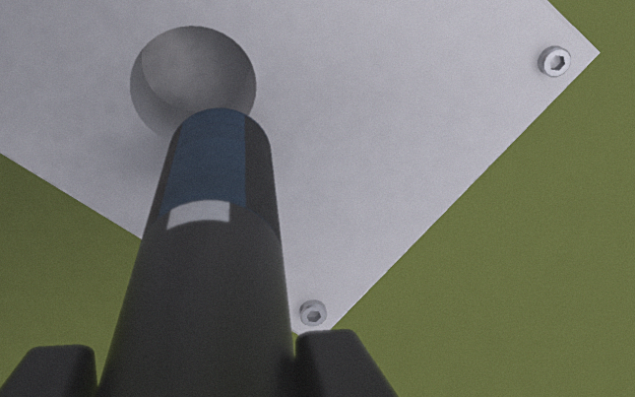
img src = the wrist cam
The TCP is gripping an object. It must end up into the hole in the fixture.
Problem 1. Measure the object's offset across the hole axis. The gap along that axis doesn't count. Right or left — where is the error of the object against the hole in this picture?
Right

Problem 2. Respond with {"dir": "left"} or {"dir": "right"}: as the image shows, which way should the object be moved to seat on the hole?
{"dir": "left"}

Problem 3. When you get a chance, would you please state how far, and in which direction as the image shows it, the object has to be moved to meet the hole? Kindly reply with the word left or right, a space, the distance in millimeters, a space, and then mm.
left 3.9 mm

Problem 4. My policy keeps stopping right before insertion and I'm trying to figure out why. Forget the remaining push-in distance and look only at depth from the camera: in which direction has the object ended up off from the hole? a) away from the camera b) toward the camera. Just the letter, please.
a

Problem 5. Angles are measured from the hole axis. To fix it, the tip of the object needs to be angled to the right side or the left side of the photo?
It needs to be angled to the left side.

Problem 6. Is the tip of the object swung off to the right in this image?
Yes.
